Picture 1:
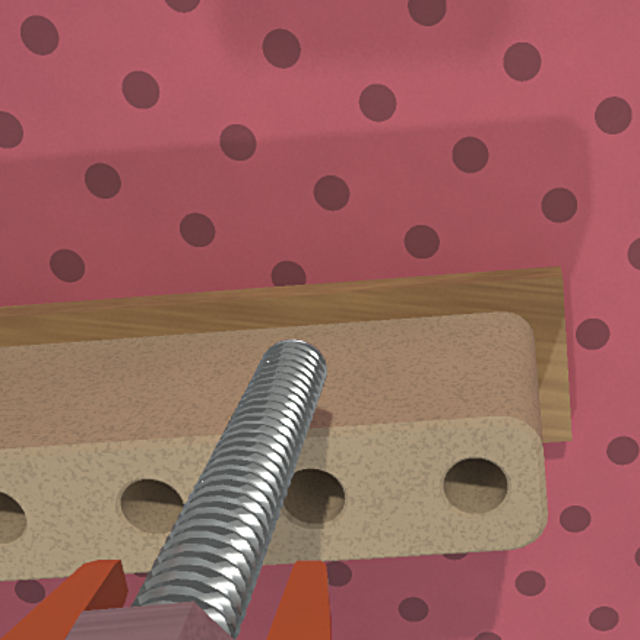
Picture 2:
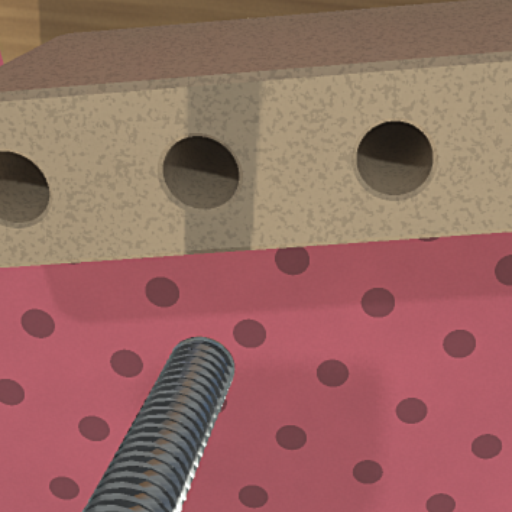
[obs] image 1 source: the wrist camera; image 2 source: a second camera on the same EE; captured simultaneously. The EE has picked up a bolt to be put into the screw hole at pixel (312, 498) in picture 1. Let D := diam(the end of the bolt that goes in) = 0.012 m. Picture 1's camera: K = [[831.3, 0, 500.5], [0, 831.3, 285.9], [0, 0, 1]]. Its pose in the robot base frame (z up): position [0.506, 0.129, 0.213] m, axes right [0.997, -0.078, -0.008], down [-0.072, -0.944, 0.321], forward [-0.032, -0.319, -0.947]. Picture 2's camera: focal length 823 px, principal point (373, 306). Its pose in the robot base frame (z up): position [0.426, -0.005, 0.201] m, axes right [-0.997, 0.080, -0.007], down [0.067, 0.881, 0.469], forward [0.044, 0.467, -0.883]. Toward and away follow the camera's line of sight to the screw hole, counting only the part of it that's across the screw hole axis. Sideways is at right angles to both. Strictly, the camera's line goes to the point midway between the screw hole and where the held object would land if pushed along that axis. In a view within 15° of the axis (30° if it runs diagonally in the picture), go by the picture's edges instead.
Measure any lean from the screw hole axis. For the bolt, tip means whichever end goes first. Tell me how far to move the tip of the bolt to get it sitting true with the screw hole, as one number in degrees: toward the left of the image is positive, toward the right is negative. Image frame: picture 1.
-3°
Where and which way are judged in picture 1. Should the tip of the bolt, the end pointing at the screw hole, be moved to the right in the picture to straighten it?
Yes
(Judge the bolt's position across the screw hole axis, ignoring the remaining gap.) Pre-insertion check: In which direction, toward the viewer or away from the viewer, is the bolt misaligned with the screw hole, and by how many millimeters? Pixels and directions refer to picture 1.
Toward the viewer, 29.6 mm
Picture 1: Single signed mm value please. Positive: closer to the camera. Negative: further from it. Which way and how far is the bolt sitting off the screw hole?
29.6
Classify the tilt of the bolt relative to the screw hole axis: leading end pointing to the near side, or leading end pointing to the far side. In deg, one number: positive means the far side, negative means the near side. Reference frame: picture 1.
-1
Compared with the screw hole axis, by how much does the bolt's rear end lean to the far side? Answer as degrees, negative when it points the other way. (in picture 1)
1
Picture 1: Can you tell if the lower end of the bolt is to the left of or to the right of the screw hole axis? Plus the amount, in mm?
13.4 mm left
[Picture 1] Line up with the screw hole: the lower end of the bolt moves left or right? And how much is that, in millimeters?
13.4 mm right
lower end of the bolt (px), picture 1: (295, 367)
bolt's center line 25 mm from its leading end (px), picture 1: (262, 441)
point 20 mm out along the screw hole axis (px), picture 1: (287, 561)
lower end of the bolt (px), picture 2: (203, 364)
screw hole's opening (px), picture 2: (200, 174)
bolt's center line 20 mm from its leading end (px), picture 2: (173, 427)
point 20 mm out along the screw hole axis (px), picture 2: (174, 219)
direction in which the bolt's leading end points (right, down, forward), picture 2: [0.05, -0.43, 0.90]
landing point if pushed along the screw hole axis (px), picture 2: (211, 341)
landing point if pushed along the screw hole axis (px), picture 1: (305, 349)
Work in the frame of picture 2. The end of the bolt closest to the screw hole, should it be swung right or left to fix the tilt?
It should be swung left.
